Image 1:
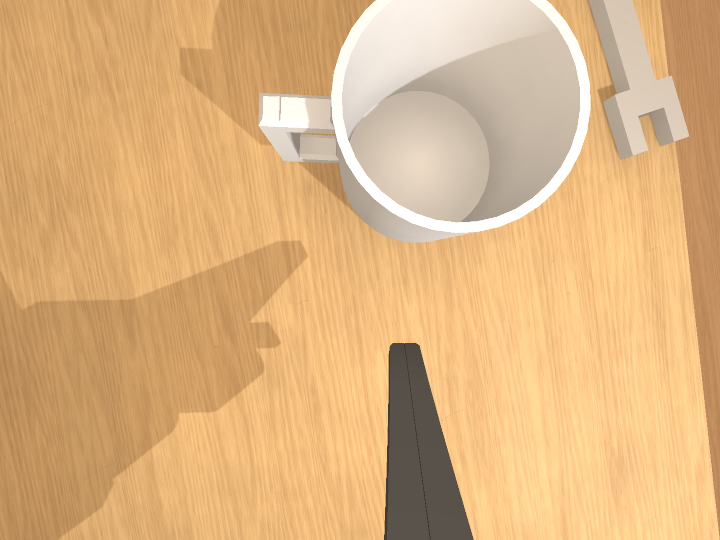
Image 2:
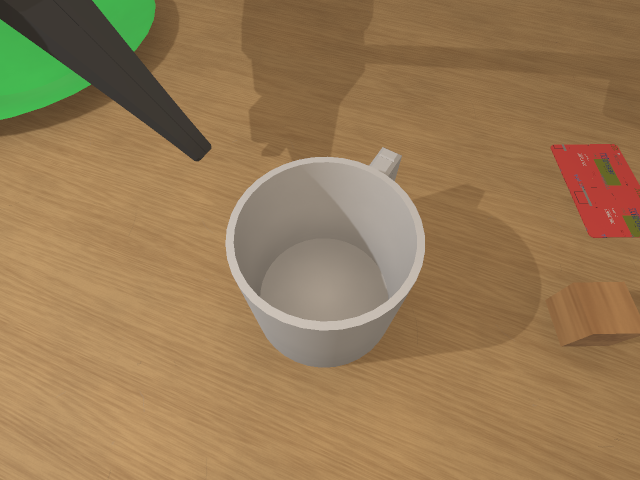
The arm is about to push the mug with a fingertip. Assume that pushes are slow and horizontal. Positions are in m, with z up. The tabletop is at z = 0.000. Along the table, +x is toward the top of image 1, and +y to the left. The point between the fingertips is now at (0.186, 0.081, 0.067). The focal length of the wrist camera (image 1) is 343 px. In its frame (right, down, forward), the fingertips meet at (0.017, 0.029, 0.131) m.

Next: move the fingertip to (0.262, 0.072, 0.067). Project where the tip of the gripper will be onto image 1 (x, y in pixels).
(429, 145)

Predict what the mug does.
It slides along with almost no turn.

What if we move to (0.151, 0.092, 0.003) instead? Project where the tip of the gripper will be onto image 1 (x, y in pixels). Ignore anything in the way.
(367, 378)

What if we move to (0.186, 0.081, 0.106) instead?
(425, 385)

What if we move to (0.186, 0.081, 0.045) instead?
(396, 333)
